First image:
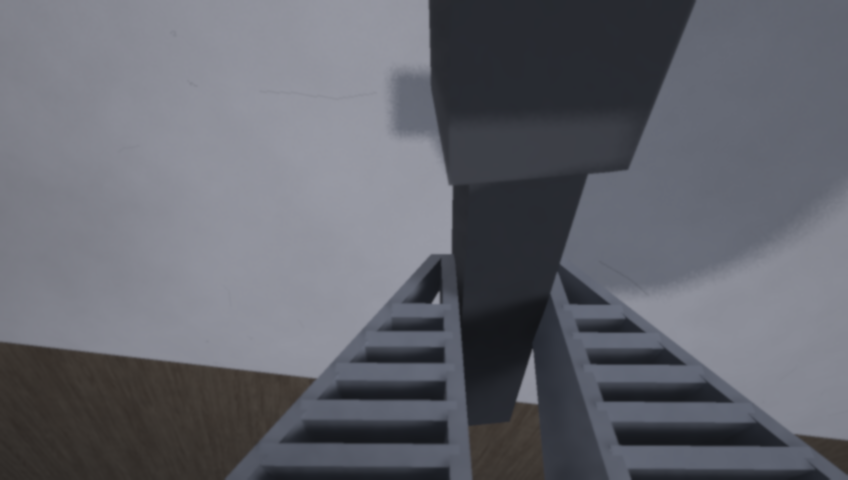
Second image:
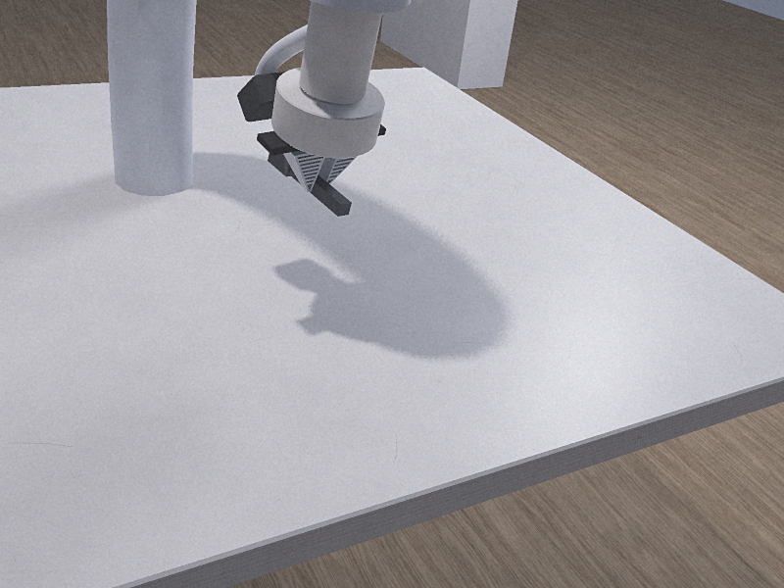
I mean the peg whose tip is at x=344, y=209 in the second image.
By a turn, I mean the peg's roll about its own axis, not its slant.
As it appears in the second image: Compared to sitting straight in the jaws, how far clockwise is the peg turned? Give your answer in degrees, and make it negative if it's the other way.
5
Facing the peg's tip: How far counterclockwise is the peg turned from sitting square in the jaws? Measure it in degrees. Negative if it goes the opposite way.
-5
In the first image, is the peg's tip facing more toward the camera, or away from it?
away
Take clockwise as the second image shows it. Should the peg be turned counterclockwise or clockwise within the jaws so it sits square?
counterclockwise
